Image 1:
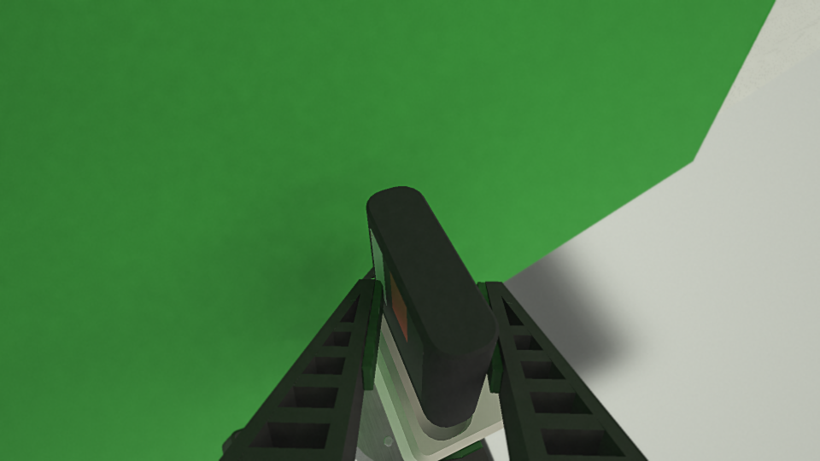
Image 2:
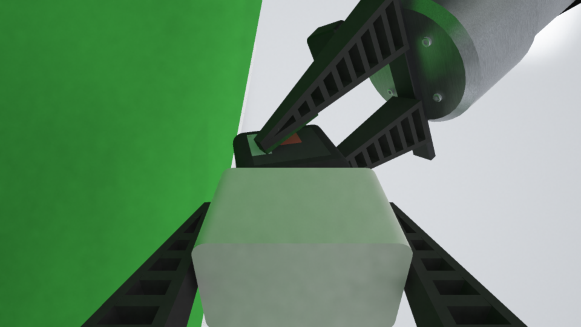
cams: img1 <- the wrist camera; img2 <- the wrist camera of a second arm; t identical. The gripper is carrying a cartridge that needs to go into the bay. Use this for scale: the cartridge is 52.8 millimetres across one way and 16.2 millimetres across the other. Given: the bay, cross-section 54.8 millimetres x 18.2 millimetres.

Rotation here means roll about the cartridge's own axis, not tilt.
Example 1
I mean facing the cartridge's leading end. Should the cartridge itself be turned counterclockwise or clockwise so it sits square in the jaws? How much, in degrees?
Counterclockwise, 23.2°
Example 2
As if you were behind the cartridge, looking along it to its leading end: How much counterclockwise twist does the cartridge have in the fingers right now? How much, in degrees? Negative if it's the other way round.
23.2
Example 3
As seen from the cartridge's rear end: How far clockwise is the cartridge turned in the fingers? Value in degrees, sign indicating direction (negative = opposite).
-23.2
